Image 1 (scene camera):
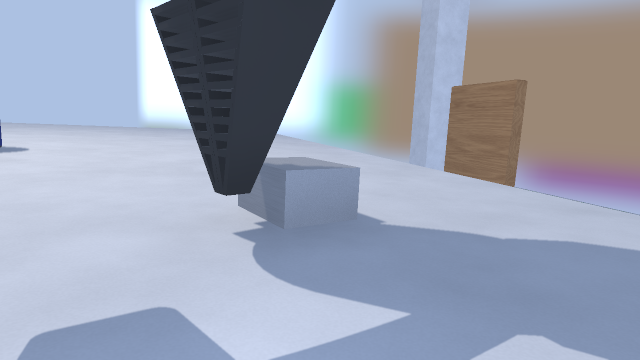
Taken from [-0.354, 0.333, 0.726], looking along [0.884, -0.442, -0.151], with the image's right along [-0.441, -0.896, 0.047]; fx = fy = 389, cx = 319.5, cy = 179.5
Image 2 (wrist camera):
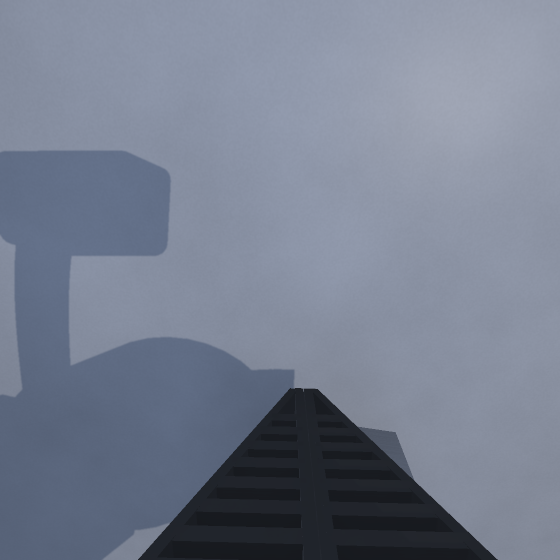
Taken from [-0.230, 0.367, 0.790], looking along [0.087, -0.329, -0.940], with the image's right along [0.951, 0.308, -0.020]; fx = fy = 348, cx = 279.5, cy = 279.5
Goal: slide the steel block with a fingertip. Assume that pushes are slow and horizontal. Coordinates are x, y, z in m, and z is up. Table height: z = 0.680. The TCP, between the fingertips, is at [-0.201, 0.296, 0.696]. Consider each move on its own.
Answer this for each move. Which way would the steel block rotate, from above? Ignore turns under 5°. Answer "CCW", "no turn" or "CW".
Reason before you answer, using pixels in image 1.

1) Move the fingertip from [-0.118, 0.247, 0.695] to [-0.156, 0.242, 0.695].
Center of mass: [295, 187]
Path: [276, 167] to [308, 176]
Looking along the push, its line passes 0.020 m left of the center of mass.
Pushing on the left turns it clockwise.
Answer: CW

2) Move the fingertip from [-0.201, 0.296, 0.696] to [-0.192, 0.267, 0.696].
Center of mass: [295, 187]
Path: [232, 192] to [290, 186]
Looking along the push, its line passes 0.011 m right of the center of mass.
Pushing on the right turns it counterclockwise.
Answer: CCW

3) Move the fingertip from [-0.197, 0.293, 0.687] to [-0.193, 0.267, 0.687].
Center of mass: [295, 187]
Path: [236, 210] to [290, 205]
Looking along the push, its line passes 0.015 m right of the center of mass.
Pushing on the right turns it counterclockwise.
Answer: CCW

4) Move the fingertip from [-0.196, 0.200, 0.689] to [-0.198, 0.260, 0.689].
Center of mass: [295, 187]
Path: [412, 196] to [309, 202]
Looking along the push, its line passes 0.020 m left of the center of mass.
Pushing on the left turns it clockwise.
Answer: CW

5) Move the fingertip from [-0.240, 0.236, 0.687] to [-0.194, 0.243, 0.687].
Center of mass: [295, 187]
Path: [411, 229] to [337, 204]
Looking along the push, its line passes 0.012 m right of the center of mass.
Pushing on the right turns it counterclockwise.
Answer: CCW
